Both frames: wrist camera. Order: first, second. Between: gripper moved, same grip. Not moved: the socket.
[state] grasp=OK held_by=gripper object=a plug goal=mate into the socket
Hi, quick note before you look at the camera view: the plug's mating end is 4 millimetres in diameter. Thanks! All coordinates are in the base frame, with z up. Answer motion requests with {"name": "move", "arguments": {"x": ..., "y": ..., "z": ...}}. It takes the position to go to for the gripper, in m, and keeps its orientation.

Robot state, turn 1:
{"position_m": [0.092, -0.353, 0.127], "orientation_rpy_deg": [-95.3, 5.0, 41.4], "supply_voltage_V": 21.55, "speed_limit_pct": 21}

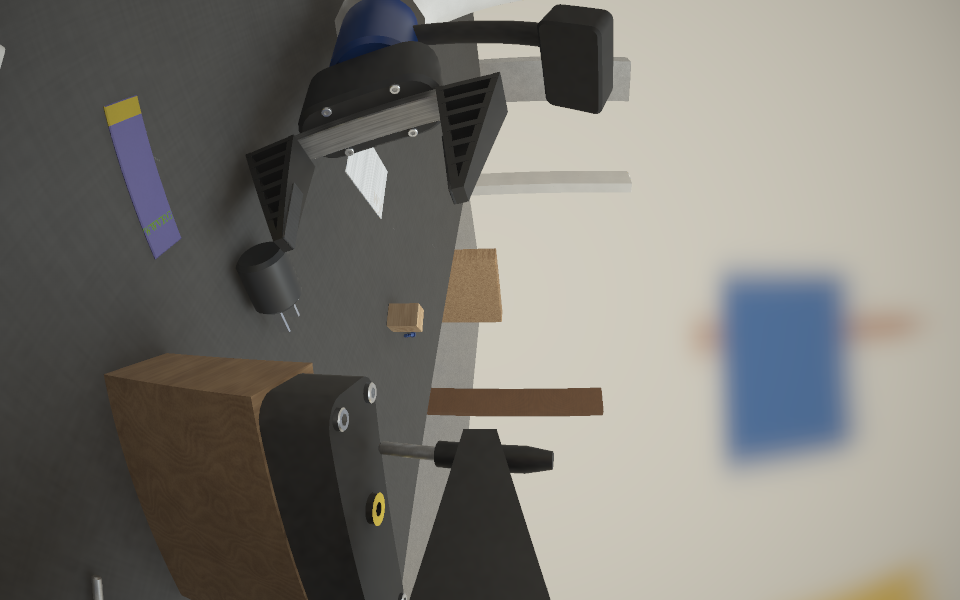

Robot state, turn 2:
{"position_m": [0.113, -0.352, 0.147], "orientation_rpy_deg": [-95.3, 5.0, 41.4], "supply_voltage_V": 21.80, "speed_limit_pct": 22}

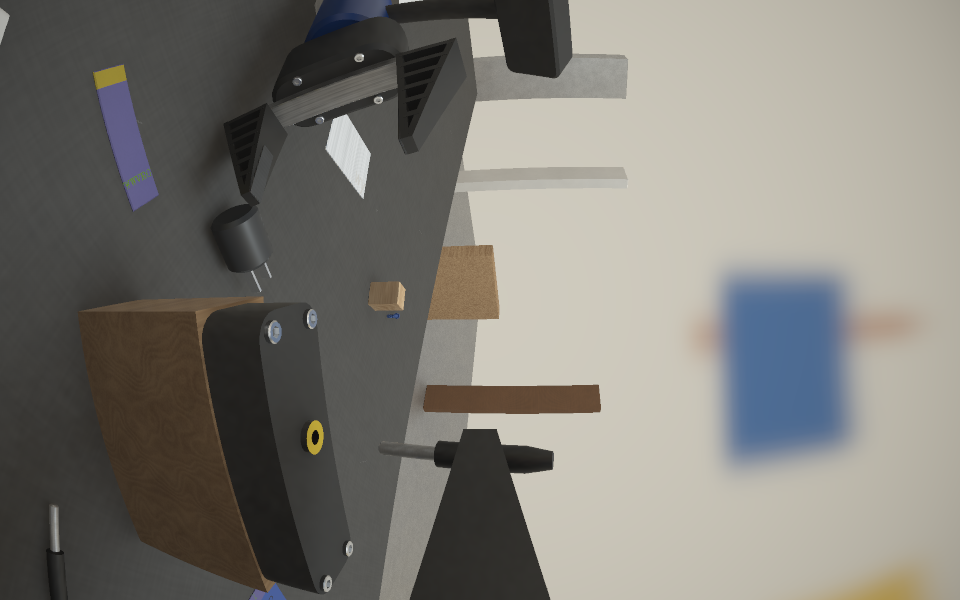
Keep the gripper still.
{"name": "move", "arguments": {"x": 0.113, "y": -0.352, "z": 0.147}}
